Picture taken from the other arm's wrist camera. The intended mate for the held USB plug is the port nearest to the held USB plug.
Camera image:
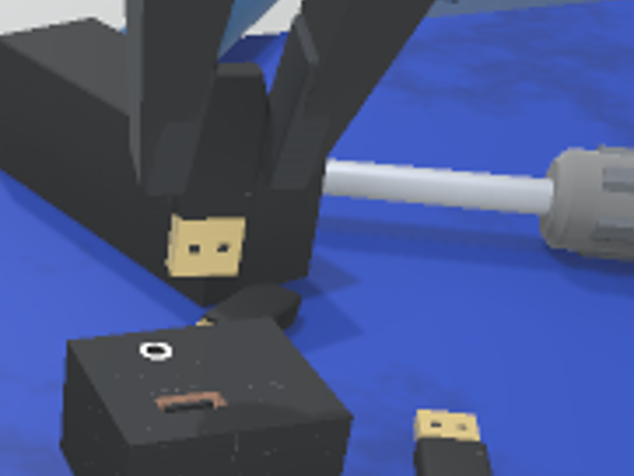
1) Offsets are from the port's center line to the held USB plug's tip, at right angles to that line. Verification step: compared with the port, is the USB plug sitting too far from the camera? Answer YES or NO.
YES

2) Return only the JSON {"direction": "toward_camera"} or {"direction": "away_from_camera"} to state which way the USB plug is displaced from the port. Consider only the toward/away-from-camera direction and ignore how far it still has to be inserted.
{"direction": "away_from_camera"}

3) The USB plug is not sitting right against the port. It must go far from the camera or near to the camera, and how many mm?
Near to the camera, by 2 mm.

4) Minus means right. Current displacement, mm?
1 mm

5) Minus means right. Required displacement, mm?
-1 mm
